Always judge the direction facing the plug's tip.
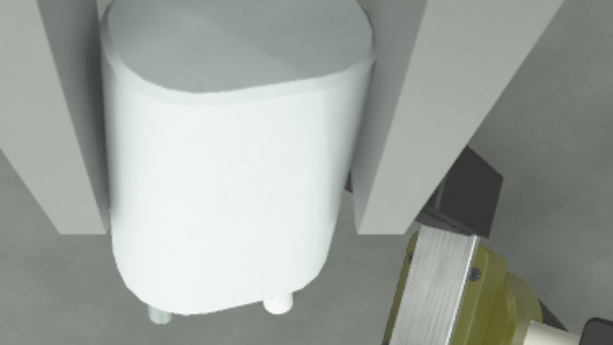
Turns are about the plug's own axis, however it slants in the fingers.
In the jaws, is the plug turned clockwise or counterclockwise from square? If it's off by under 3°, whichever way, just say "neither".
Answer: Clockwise
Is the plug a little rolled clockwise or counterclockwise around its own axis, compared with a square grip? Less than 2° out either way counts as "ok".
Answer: Clockwise
